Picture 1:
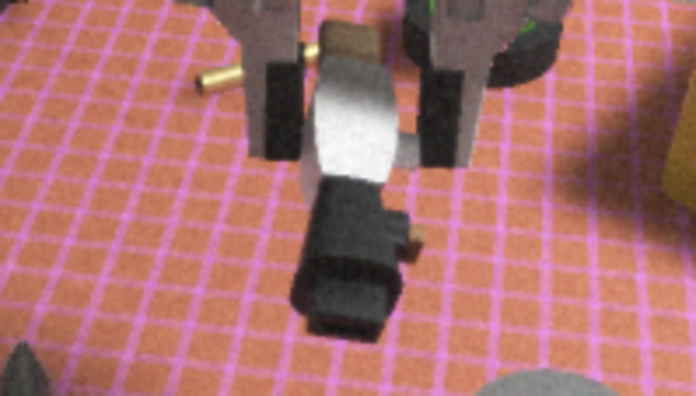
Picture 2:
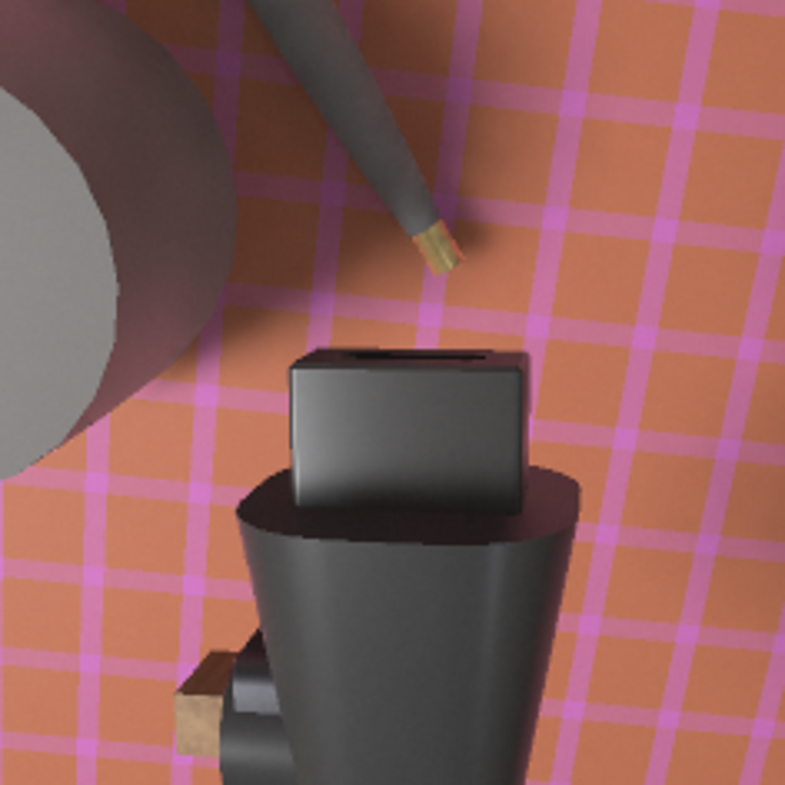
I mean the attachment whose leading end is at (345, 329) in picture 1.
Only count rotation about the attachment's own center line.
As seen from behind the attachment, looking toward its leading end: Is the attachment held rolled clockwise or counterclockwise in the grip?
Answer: counterclockwise
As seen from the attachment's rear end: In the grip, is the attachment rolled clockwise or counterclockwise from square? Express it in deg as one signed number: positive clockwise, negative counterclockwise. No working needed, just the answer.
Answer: -11
